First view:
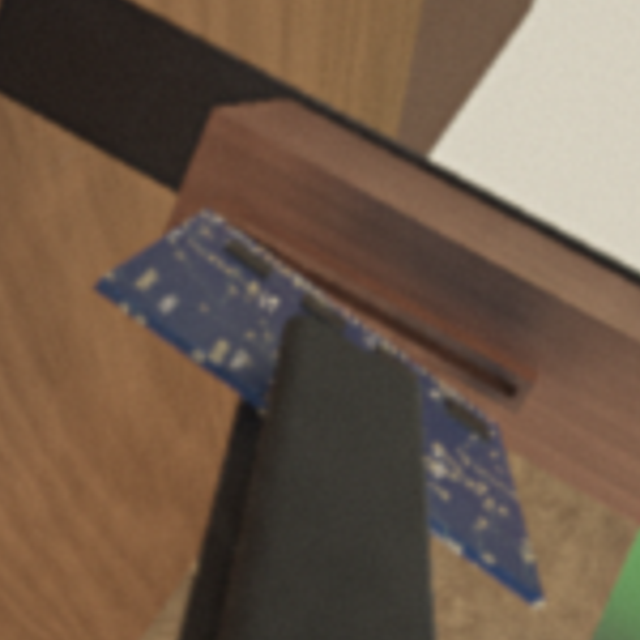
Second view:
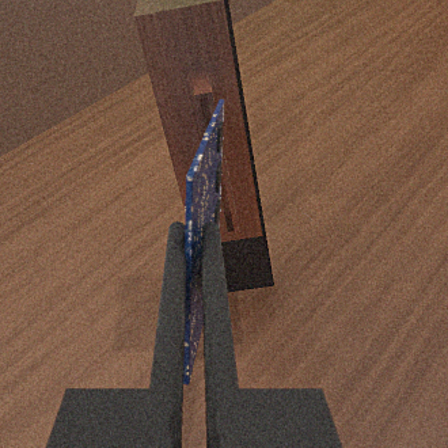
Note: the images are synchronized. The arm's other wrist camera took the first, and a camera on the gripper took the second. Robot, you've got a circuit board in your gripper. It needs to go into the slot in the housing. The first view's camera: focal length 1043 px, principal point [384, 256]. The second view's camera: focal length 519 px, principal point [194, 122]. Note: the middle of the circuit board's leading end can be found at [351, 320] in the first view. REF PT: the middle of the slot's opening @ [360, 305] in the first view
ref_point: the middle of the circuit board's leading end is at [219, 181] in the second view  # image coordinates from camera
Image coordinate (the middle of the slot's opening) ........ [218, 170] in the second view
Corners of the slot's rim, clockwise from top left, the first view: [215, 215], [519, 387], [512, 400], [209, 228]
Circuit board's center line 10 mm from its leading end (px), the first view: [348, 335]
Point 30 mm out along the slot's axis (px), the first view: [297, 352]
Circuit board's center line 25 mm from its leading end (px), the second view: [209, 216]
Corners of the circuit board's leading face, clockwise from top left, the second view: [219, 101], [224, 102], [218, 252], [214, 251]
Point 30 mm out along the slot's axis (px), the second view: [223, 226]
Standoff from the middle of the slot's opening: 8 mm
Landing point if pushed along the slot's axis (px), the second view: [217, 167]
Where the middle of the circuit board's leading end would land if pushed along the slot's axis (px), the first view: [366, 309]
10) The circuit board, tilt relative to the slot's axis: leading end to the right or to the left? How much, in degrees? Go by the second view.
Right, 10°
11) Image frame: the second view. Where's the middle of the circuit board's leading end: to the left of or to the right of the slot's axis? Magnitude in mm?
0 mm
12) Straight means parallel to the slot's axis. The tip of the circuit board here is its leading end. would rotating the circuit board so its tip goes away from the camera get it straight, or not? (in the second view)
no
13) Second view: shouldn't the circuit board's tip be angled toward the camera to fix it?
yes
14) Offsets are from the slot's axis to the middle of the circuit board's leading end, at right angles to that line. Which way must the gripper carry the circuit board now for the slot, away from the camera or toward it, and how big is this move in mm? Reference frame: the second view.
Away from the camera, 1 mm.
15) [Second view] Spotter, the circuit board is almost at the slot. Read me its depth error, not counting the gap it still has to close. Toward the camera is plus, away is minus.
+1 mm
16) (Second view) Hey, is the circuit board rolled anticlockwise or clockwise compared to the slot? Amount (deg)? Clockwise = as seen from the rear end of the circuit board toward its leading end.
Clockwise, 11°
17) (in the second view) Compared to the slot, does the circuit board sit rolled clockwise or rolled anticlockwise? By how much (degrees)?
Clockwise, 11°
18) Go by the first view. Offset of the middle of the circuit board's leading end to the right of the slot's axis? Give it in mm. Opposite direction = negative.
1
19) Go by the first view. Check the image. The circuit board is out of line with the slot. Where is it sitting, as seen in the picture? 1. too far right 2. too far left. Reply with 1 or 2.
1
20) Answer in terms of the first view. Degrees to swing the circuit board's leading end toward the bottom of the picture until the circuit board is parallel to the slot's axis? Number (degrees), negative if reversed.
-2
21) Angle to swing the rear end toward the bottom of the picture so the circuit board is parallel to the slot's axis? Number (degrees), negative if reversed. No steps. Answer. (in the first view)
2
